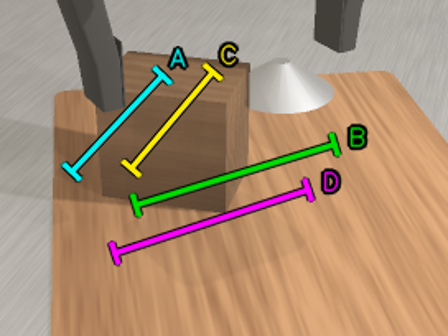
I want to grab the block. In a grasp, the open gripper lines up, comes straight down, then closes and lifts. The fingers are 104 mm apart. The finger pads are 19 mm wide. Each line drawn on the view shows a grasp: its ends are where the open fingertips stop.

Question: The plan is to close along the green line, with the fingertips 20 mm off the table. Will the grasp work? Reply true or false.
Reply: false
